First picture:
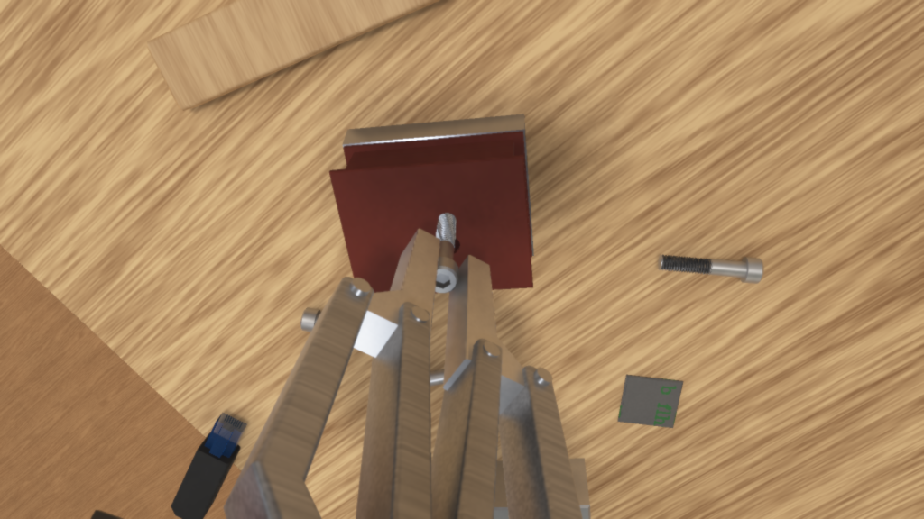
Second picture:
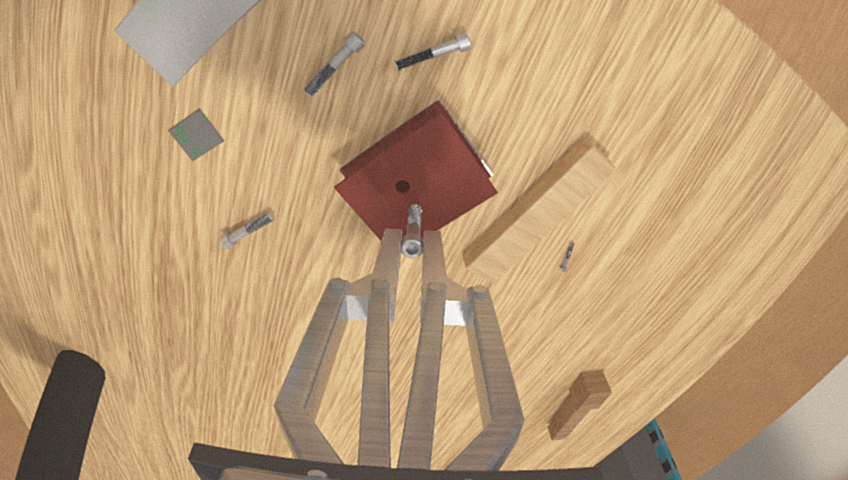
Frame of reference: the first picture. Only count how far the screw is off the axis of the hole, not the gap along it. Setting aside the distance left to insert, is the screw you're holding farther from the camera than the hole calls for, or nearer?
Nearer

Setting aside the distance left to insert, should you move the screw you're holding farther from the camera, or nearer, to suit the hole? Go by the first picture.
Farther

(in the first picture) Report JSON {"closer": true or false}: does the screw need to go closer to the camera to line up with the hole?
{"closer": false}

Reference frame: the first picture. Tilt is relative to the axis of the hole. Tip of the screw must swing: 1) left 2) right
2

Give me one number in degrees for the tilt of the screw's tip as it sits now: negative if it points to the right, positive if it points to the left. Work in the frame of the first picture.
+3.0°

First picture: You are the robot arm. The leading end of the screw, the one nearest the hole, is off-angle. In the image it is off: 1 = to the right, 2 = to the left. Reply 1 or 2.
2

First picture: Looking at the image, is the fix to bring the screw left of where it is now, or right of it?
The fix is to bring it right.

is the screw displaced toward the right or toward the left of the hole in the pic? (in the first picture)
toward the left
